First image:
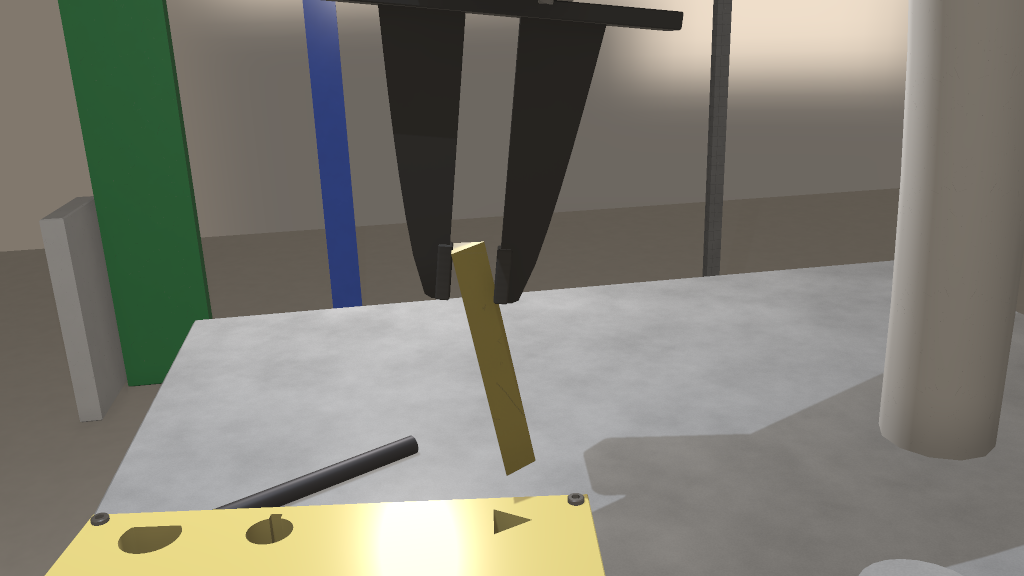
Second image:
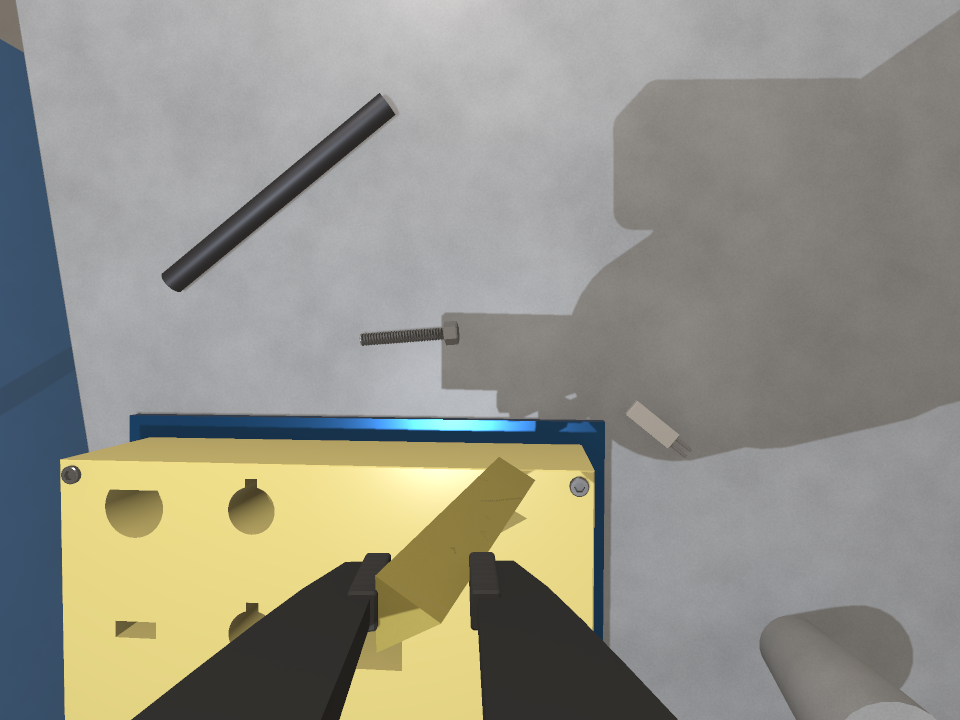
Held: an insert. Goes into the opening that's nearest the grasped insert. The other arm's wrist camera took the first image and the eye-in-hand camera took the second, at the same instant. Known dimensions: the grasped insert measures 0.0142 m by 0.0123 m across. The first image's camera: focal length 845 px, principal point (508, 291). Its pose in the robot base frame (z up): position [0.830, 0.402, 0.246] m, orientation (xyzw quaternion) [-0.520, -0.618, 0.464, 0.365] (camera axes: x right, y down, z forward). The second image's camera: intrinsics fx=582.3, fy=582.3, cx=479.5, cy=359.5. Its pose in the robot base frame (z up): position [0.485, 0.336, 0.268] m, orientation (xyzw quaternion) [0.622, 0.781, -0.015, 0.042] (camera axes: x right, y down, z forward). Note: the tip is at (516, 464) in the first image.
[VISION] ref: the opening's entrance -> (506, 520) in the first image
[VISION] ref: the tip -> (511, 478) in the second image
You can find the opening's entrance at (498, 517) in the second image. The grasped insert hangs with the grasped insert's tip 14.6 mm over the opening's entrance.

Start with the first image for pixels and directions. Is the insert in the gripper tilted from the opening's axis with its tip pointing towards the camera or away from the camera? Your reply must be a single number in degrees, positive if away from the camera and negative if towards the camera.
2

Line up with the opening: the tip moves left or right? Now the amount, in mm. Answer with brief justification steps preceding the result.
Tip at (516, 464), opening at (506, 520)
Gap along the axis ≈ 14.6 mm
Pushed straight in, it lands at (517, 496)
Its miss has a component of 11.2 px right
Scale that way ≈ 2.49 px/mm
Offset = 11.2 / 2.49 = 4.5 mm
Final answer: 4.5 mm left

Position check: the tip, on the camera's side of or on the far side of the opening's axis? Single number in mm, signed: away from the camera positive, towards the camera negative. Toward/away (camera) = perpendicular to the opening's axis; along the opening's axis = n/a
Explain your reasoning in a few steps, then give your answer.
The first image: tip at (516, 464), opening at (506, 520)
The second image: tip at (511, 478), opening at (498, 517)
Let g be the gap along the axis, d the offset away from the first image's camera, and s the offset to the right in the first image
s ≈ 4.5 mm
In the first image it looks 21.9 mm out along the axis: 0.84 g + 0.54 d = 21.9
In the second image it looks -13.2 mm out along the axis: 0.29 g - 0.94 d - 0.15 s = -13.2
Solving: g = 14.6 mm, d = 17.8 mm
Final answer: 17.8
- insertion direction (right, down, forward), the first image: [0.03, 0.95, 0.30]
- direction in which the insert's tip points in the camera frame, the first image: [0.21, 0.92, 0.34]
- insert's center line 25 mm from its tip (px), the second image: (492, 500)
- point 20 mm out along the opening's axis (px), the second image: (495, 536)
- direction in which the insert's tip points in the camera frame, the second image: [0.26, -0.06, 0.96]
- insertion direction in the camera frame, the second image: [0.08, -0.03, 1.00]
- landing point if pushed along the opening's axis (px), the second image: (512, 469)
